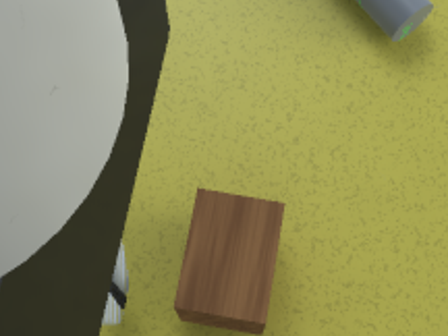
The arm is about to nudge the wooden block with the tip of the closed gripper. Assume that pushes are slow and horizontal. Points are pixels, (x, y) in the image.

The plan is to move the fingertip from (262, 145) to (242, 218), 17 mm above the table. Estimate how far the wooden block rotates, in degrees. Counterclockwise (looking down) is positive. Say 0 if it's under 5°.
0
